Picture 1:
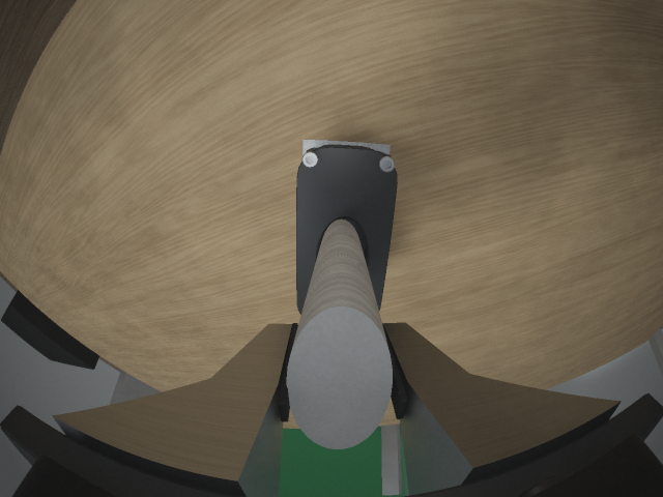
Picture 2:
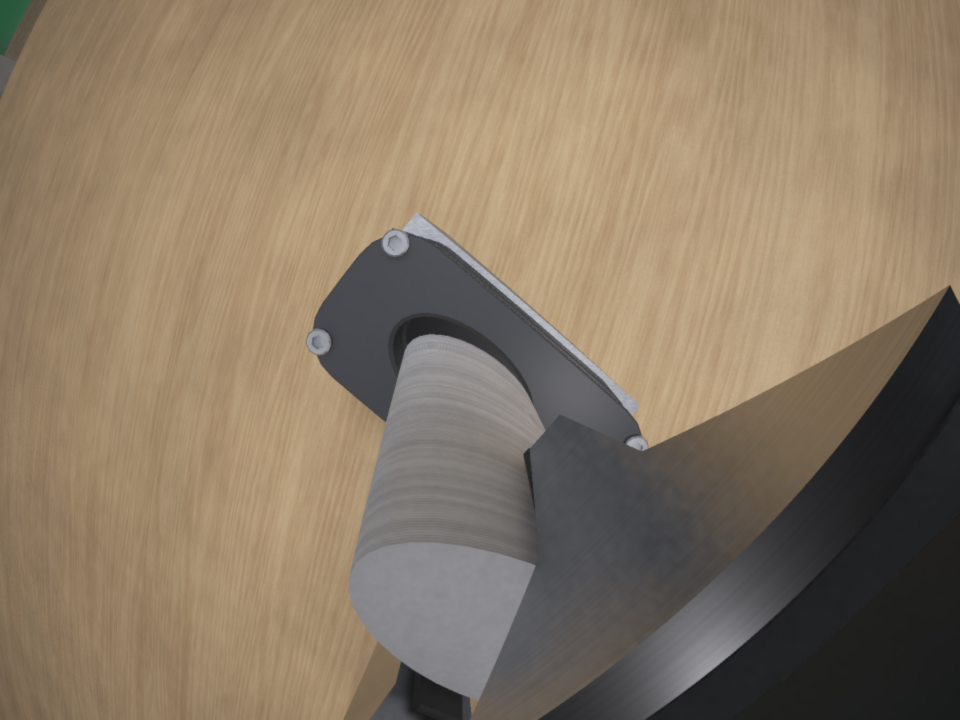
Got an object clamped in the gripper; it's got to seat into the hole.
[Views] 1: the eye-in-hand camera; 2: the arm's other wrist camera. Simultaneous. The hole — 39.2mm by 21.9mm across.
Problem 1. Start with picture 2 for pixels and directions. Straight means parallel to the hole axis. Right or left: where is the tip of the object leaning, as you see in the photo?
left
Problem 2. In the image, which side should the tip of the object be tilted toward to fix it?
Right
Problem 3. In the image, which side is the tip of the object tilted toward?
Left
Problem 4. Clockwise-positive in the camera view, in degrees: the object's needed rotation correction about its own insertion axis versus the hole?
2°
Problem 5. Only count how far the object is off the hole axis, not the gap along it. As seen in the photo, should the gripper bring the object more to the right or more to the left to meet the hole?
It should bring it more to the left.
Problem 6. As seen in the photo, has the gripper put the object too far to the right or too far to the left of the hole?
It has put it too far to the right.
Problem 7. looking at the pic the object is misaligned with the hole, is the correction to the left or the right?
to the left
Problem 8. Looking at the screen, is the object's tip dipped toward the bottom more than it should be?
No
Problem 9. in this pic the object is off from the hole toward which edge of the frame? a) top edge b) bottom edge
b
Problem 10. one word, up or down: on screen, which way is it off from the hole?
down
